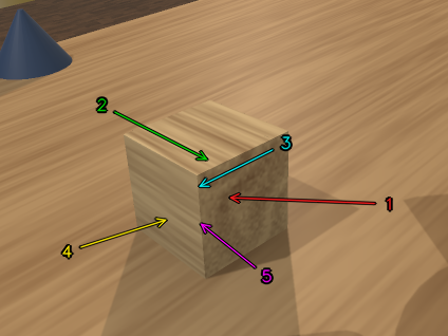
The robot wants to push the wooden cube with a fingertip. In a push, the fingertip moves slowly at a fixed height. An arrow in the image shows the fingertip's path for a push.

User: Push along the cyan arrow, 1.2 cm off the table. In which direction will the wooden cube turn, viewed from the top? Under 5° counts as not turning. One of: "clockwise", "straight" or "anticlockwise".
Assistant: anticlockwise
